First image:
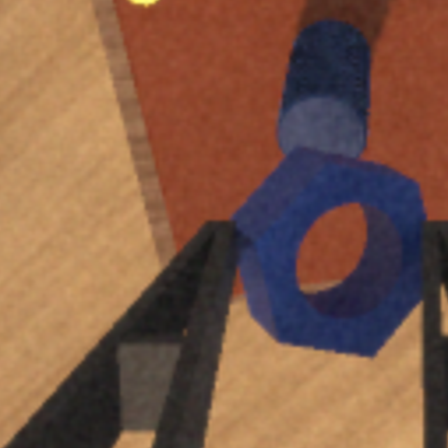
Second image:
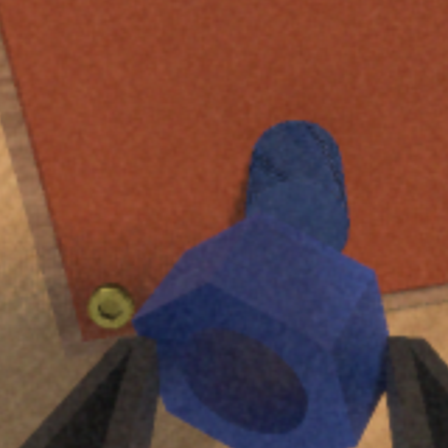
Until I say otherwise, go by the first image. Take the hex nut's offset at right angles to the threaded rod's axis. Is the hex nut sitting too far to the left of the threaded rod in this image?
No
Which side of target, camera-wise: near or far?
Far.
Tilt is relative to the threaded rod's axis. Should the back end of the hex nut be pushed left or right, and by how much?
Left, 22.0°
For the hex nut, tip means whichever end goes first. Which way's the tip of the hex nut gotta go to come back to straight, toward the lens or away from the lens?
Toward
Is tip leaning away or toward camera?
away
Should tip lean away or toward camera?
toward
